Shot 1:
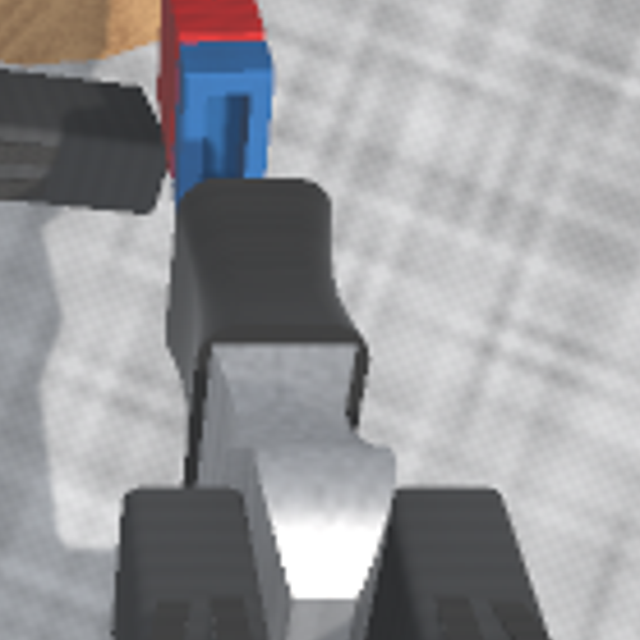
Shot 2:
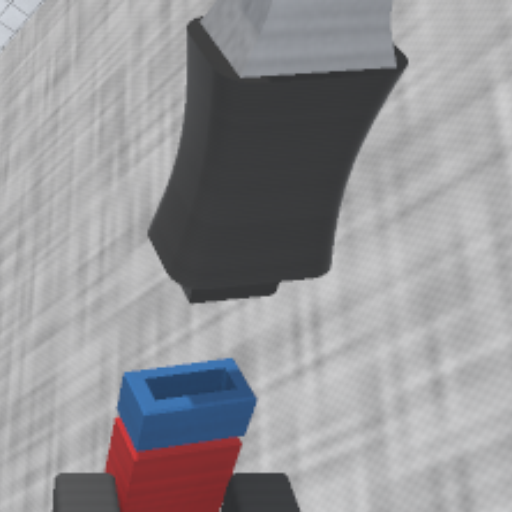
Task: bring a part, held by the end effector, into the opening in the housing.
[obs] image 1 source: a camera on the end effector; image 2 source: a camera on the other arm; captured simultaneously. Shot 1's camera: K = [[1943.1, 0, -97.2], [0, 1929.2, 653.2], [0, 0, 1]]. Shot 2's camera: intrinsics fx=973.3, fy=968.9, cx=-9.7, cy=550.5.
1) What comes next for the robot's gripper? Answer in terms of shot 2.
Shift the part 0.14 cm to the left and 0.08 cm nearer to the camera. Then slide it straight in.
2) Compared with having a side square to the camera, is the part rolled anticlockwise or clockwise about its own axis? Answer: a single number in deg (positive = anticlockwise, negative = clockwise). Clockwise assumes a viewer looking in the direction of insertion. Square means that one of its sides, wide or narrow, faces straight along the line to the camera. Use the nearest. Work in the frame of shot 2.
29.8
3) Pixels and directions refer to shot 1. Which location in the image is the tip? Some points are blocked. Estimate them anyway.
(240,240)
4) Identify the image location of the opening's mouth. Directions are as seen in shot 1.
(224,149)
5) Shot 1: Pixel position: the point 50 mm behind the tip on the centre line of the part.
(298,564)
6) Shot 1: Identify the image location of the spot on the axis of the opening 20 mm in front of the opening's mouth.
(246,249)
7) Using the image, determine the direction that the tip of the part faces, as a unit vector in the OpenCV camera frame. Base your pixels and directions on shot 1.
[0.03, -0.68, 0.73]
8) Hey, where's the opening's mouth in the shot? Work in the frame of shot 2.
(190,383)
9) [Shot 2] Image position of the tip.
(226,290)
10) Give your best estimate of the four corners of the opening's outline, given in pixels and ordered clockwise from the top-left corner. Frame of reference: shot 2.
(143,378), (224,367), (237,388), (154,400)
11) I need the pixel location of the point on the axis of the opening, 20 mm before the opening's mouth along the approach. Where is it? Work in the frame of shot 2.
(222,263)
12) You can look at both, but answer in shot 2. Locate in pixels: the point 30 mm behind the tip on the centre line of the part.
(292,54)
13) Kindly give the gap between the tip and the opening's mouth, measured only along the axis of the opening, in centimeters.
1.57 cm
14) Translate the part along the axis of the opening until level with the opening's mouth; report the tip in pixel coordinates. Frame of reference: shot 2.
(201,382)
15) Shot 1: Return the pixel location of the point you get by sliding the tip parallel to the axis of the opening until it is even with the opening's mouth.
(223,163)
